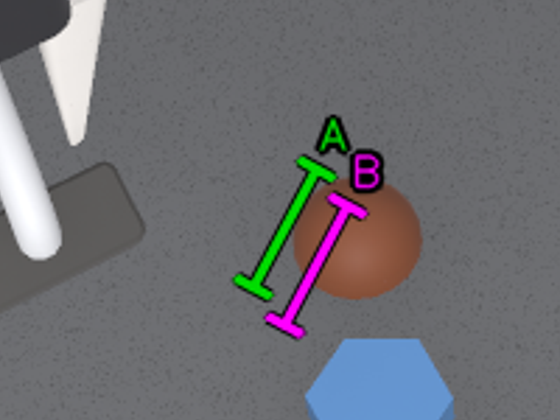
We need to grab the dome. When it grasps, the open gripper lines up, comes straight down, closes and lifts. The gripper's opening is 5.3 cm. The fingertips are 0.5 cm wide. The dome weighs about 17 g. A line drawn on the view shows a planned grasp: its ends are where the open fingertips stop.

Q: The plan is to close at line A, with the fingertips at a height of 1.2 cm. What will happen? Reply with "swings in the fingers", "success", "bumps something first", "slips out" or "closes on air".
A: closes on air
